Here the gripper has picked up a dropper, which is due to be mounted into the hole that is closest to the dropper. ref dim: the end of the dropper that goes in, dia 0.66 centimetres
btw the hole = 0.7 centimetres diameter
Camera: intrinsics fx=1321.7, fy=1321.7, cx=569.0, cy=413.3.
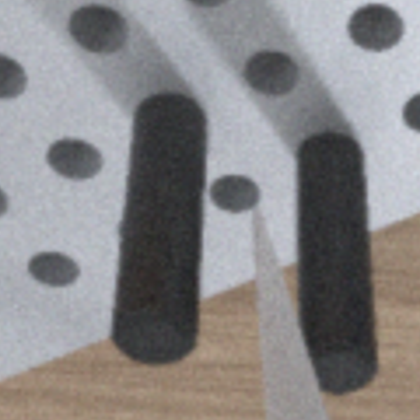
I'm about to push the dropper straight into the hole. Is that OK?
No. Swing the dropper's rear end 6° to the left and 14° further from the camera, pivoting on its tip. Move the dropper 1.7 mm to the right and 4.8 mm nearer to the camera. Then slide it straight in.

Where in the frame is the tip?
[256, 213]

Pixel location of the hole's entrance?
[271, 73]

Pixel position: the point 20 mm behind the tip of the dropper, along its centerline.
[274, 303]

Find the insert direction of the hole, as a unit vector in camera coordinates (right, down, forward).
[-0.14, -0.77, 0.62]

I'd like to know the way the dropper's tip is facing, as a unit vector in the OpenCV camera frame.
[-0.27, -0.60, 0.76]

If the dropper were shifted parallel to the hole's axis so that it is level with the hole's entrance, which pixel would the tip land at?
[258, 103]

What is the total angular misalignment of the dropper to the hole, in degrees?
15

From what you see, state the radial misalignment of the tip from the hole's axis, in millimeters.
5.1
